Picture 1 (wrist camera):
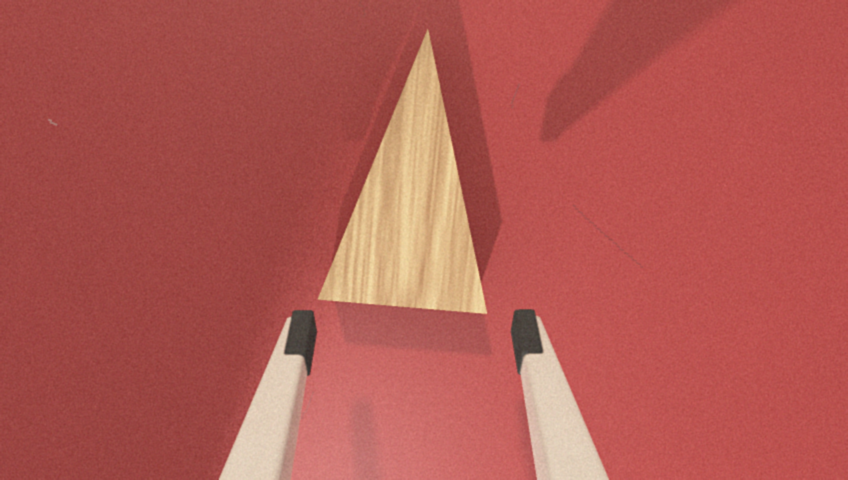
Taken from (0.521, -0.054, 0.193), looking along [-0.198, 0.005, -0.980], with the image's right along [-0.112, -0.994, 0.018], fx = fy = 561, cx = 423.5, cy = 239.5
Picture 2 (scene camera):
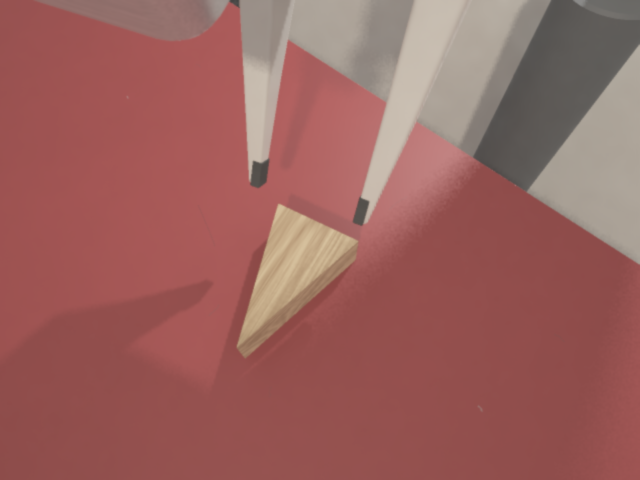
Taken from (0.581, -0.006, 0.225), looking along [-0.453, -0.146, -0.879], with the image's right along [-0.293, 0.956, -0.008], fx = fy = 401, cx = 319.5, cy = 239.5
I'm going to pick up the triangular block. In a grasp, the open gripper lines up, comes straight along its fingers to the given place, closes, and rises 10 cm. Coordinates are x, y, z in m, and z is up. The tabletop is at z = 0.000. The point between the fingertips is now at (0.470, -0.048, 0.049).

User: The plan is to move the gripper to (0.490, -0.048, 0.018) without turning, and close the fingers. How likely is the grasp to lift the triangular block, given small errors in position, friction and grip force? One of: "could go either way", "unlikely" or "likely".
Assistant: likely

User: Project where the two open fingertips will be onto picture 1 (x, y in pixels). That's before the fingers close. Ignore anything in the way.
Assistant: (322, 225) and (489, 225)

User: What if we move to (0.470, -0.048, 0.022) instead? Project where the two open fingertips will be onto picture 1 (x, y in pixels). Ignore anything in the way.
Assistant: (330, 291) and (497, 291)

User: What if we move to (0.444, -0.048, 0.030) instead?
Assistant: (338, 378) and (508, 378)

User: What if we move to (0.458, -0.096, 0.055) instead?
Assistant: (500, 351) and (700, 350)
